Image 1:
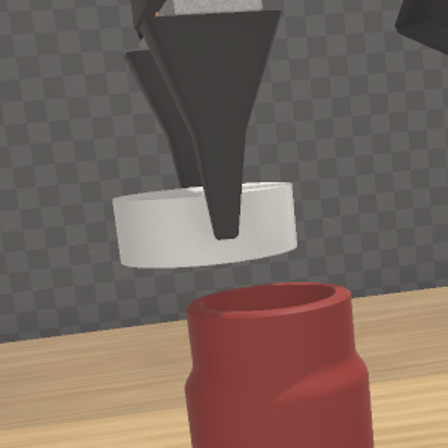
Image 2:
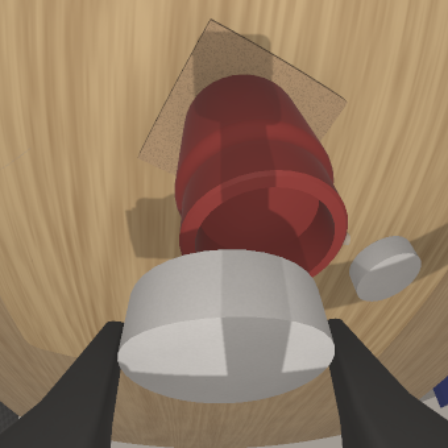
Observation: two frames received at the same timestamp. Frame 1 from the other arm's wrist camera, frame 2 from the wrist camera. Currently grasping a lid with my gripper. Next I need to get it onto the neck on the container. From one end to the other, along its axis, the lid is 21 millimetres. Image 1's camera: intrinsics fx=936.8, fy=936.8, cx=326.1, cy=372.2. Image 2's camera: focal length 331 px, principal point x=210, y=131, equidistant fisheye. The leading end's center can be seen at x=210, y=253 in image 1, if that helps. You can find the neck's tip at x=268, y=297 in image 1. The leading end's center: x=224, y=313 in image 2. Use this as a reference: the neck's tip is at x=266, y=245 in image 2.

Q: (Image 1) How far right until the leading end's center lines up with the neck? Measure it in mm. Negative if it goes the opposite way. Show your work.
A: Leading end at x=210, y=253, neck at x=268, y=297
Gap along the axis ≈ 14.6 mm
Pushed straight on, it lands at x=215, y=297
Its miss has a component of 52.9 px left
Scale that way ≈ 3.02 px/mm
Offset = 52.9 / 3.02 = 17.5 mm
Answer: 17.5
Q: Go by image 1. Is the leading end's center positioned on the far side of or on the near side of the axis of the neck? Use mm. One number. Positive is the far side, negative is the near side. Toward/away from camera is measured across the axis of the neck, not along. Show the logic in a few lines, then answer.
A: Image 1: leading end at x=210, y=253, neck at x=268, y=297
Image 2: leading end at x=224, y=313, neck at x=266, y=245
Let g be the gap along the axis, d the offset away from image 1's camera, and s the offset to the right in image 1
s ≈ -17.5 mm
In image 1 it looks 16.1 mm out along the axis: 0.98 g + 0.17 d + 0.01 s = 16.1
In image 2 it looks -16.5 mm across the axis (right is positive): -0.92 d + 0.39 s = -16.5
Solving: g = 14.8 mm, d = 10.5 mm
Answer: 10.5
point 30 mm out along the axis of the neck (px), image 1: x=258, y=204
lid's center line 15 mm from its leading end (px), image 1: x=204, y=208
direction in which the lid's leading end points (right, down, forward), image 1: [0.08, 0.96, 0.25]
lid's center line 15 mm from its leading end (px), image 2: x=226, y=354
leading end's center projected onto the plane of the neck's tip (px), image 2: x=223, y=278
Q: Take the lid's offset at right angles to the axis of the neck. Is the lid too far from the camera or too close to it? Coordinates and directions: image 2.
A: Too far from the camera, by 13.6 mm.
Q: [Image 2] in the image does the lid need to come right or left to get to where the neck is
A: right
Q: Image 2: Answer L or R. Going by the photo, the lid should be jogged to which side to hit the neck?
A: R
